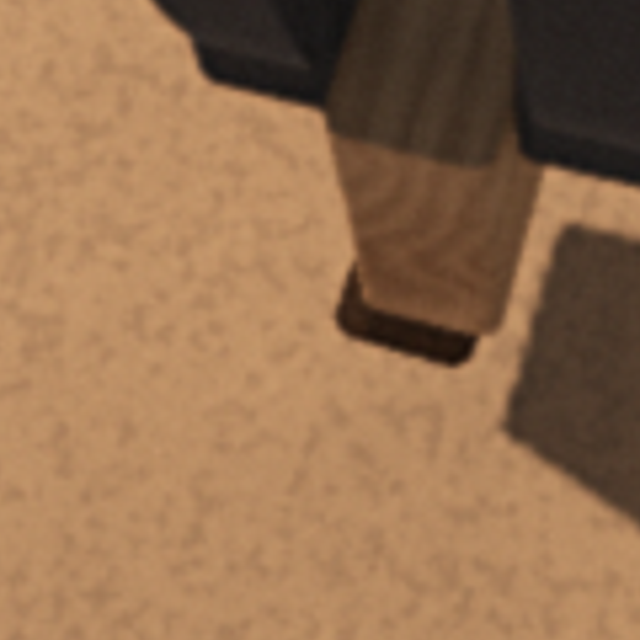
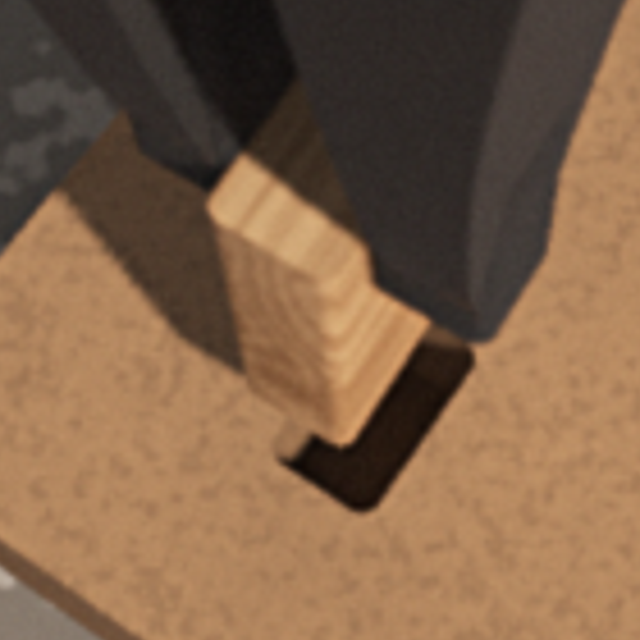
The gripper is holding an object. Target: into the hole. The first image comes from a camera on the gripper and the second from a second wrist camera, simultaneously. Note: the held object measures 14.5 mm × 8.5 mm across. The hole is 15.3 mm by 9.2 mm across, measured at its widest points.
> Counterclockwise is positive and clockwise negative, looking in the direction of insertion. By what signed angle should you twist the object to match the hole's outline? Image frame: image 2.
-2°

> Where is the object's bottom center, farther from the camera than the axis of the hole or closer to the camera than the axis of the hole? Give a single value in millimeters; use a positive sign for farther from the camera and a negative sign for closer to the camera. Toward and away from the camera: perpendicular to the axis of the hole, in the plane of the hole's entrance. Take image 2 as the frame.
2

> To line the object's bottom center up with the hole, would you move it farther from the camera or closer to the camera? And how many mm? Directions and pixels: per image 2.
2 mm closer

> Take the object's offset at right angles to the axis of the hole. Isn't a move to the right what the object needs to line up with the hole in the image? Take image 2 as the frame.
Yes

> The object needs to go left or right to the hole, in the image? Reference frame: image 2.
Right

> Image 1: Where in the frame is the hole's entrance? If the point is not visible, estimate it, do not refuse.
(435, 241)

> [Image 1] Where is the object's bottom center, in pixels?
(461, 208)

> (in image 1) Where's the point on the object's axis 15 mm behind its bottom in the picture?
(453, 118)

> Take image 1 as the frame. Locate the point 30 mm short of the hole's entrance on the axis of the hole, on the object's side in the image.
(409, 52)

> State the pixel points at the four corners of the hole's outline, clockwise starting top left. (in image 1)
(403, 114), (539, 153), (468, 373), (327, 331)

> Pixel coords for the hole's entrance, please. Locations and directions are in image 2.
(374, 402)

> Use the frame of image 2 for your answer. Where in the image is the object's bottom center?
(350, 333)

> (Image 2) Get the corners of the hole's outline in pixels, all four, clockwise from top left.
(380, 288), (484, 353), (367, 522), (262, 451)

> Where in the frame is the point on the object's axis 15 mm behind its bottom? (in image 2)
(343, 246)

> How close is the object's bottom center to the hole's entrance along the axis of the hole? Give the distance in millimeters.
10 mm

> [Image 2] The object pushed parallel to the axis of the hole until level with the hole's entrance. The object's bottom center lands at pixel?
(353, 378)

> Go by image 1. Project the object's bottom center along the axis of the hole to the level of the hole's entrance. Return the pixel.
(466, 259)
